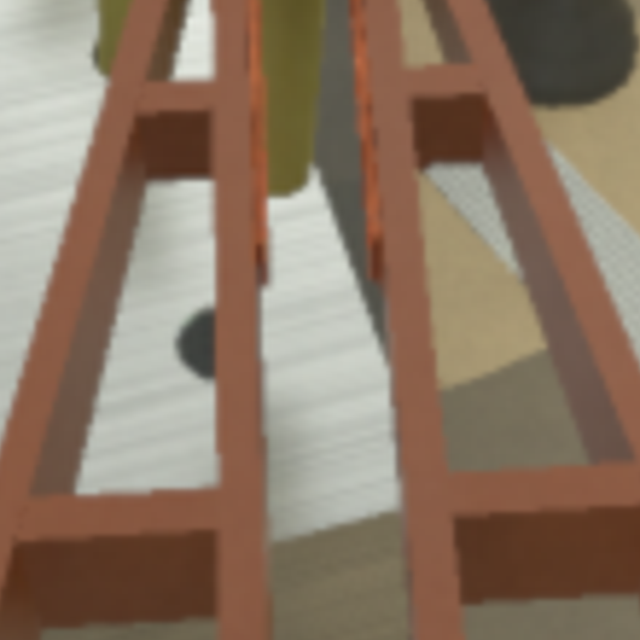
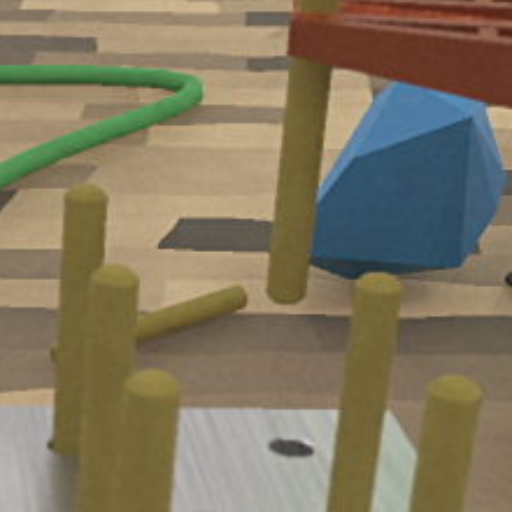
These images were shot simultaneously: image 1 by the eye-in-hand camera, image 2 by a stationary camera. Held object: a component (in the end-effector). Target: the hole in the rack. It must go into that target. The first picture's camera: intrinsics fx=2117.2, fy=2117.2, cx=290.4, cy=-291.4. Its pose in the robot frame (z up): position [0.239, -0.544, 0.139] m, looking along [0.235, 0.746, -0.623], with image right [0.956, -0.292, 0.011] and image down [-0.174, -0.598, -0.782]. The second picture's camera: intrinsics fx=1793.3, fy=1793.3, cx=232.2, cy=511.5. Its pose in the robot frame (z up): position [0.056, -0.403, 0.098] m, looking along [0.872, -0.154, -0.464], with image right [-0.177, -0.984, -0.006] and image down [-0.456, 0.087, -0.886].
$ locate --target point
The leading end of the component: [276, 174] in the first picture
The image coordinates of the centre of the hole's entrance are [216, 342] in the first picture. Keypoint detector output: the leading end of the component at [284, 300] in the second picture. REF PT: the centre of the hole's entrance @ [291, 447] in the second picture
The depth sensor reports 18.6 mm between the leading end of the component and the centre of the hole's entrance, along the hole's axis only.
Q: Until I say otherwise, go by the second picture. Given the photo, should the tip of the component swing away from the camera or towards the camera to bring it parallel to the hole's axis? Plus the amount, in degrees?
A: 0°

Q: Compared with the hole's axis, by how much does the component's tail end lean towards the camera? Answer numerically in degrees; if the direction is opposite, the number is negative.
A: 0

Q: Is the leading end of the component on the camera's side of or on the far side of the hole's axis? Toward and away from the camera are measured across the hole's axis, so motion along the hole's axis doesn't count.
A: Far side

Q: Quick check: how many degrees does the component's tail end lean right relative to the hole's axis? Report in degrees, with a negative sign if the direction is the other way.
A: 0
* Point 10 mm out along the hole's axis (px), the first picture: [218, 274]
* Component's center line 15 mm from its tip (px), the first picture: [284, 51]
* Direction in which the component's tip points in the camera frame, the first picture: [-0.04, 0.72, 0.69]
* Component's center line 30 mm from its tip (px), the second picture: [310, 68]
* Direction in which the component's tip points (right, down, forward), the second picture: [-0.09, 0.89, 0.45]
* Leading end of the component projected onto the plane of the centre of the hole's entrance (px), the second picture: [270, 431]
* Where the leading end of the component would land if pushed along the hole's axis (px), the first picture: [268, 306]
